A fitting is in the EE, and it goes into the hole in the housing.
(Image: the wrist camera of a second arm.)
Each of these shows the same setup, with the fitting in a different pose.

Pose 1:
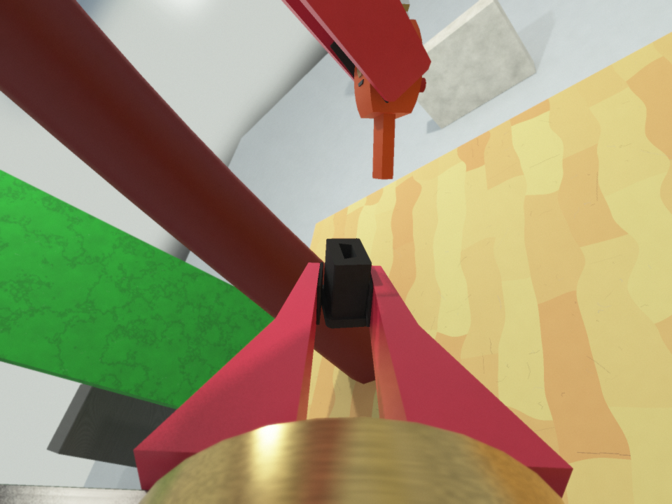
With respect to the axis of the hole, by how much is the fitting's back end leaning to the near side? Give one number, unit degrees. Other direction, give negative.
-14
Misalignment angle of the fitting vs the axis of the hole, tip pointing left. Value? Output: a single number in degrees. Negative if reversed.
-5
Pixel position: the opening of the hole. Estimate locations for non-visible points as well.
(347, 250)
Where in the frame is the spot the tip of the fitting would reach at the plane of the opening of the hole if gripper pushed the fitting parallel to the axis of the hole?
(374, 243)

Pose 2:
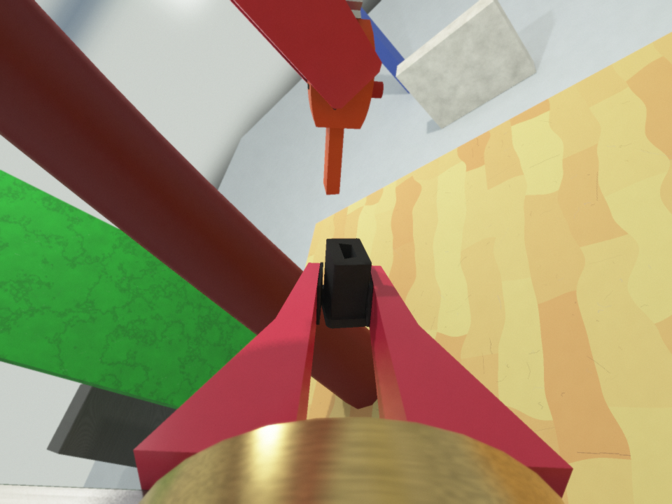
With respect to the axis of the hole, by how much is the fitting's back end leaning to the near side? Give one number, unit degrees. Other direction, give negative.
0
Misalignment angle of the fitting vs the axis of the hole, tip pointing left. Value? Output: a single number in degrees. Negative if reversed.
0
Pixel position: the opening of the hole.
(347, 250)
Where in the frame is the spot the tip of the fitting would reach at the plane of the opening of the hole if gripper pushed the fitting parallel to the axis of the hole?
(327, 251)

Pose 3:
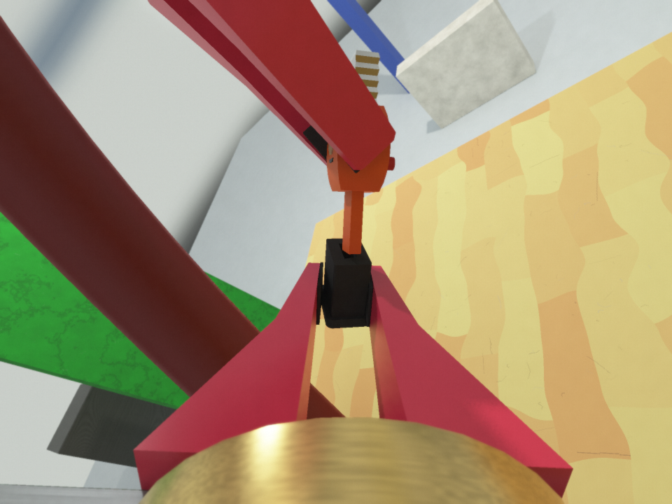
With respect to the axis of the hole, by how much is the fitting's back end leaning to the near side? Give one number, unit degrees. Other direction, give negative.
-20
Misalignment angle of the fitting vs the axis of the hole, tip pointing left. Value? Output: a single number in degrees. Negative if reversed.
-3
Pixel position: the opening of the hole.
(347, 250)
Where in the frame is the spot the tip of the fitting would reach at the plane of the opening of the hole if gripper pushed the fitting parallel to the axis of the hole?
(351, 257)

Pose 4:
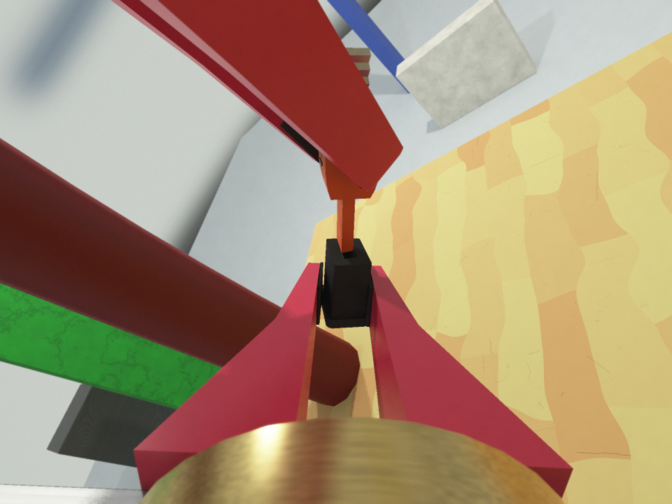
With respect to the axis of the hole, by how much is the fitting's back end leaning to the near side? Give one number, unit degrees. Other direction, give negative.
2
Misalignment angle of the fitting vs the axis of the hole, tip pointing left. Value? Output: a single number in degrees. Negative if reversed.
-3
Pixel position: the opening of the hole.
(347, 250)
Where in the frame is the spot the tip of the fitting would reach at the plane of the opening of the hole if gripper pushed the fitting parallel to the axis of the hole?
(344, 249)

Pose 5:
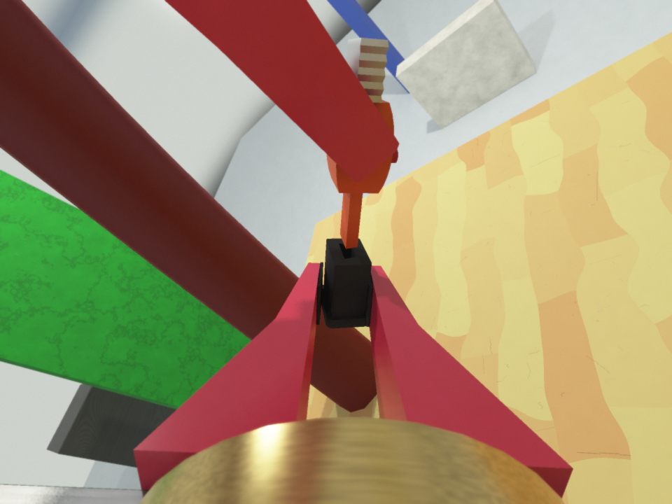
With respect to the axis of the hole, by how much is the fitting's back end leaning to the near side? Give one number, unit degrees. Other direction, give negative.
0
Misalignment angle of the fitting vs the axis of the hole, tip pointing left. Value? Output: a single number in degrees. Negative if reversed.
0
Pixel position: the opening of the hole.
(347, 250)
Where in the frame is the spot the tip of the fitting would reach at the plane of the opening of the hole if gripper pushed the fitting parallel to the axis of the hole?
(347, 250)

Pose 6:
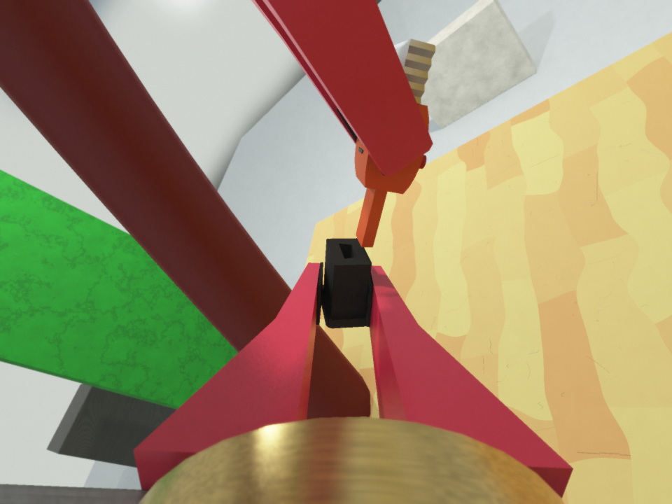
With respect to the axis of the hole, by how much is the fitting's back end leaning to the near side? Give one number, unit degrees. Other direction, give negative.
-6
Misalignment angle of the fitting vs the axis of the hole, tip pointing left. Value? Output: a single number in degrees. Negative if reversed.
7
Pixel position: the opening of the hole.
(347, 250)
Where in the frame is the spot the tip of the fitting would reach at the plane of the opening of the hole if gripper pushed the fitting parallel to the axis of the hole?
(363, 252)

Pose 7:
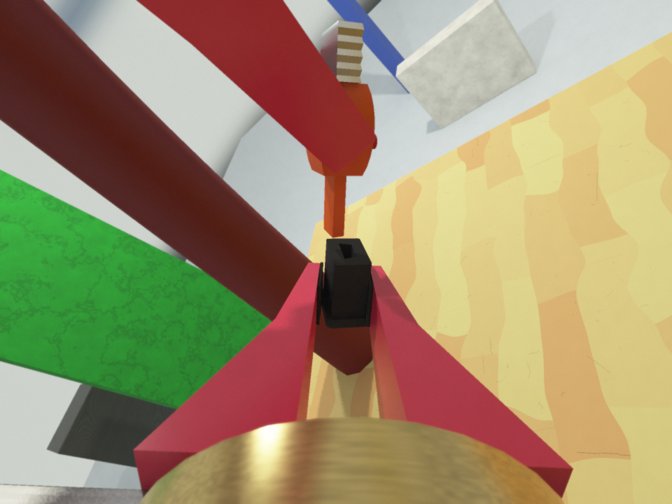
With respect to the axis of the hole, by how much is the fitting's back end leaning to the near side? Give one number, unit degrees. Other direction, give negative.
-9
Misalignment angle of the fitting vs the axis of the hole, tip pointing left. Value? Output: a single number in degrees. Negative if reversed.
-2
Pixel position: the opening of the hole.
(347, 250)
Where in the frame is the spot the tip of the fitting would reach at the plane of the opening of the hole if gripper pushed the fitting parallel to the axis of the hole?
(332, 250)

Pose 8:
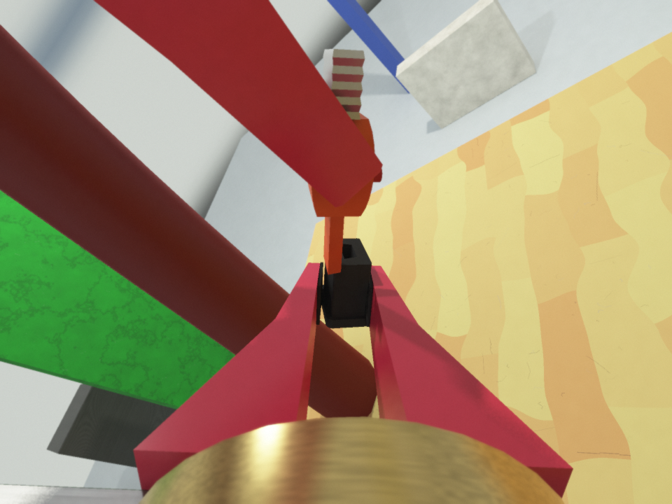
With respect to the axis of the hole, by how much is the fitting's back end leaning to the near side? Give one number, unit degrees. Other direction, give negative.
0
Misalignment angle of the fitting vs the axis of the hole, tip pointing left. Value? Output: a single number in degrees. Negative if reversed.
-1
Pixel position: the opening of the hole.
(347, 250)
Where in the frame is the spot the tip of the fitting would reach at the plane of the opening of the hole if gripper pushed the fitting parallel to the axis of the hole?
(332, 267)
